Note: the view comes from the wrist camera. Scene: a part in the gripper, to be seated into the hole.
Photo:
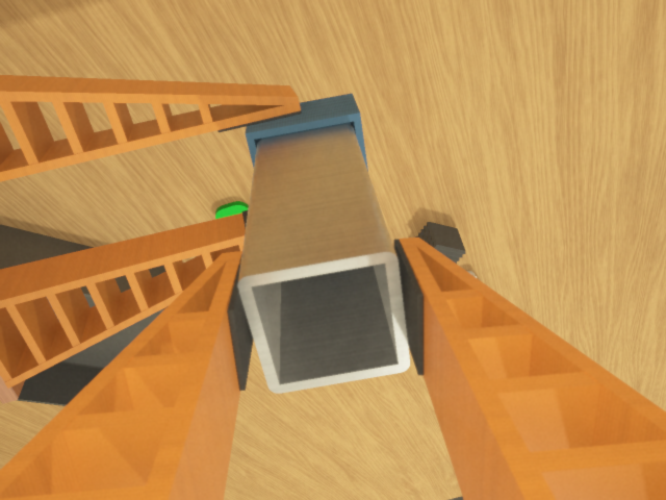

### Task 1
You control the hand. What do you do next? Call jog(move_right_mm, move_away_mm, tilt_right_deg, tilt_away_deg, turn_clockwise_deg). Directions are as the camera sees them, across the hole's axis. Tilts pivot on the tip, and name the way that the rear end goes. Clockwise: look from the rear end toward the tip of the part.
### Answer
jog(0.0, 0.0, 0, 0, 0)
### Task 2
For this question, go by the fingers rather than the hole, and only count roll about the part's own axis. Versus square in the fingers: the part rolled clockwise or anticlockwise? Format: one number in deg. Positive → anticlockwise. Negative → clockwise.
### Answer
6
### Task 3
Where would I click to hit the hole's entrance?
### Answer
(312, 176)
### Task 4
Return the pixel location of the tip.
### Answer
(312, 177)
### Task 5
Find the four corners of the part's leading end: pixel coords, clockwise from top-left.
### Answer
(255, 140), (352, 122), (365, 210), (276, 226)
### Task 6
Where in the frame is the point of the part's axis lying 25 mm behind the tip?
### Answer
(316, 212)
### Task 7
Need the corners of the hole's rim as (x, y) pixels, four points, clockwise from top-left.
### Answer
(253, 139), (353, 121), (366, 211), (275, 227)
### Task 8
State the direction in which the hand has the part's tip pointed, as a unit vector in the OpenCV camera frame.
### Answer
[-0.07, -0.50, 0.86]
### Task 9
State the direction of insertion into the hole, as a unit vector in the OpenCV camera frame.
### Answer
[-0.07, -0.50, 0.86]
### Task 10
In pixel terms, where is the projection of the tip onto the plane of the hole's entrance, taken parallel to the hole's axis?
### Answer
(312, 176)
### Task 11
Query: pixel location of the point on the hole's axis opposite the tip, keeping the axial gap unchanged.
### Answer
(312, 177)
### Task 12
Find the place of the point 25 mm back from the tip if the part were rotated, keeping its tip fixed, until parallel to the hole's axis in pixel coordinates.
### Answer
(316, 212)
